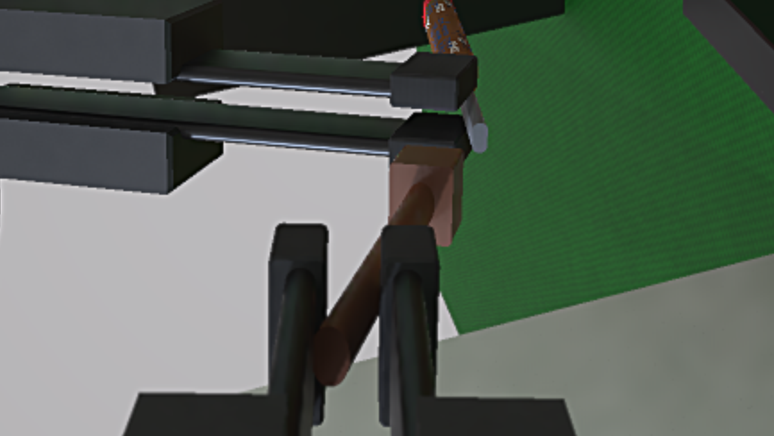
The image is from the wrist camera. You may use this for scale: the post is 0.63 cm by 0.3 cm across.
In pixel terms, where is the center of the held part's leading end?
[432, 184]
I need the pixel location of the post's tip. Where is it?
[479, 138]
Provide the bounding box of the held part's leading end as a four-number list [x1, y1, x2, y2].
[401, 144, 464, 223]
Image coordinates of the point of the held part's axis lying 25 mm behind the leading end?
[409, 223]
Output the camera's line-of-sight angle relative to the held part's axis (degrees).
19
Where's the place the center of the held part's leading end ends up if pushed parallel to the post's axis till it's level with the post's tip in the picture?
[429, 163]
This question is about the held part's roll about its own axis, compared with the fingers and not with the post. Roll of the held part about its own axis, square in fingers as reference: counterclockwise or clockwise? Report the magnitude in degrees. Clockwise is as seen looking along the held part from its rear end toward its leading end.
0°
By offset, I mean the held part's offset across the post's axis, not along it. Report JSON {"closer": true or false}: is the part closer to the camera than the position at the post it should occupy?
{"closer": false}
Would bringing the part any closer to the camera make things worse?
No
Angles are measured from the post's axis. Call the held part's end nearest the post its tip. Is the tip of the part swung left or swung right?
It's swung right.
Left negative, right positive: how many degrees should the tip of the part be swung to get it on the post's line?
-12°
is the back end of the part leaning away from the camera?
no
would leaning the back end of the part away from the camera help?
yes
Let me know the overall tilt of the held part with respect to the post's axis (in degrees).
12
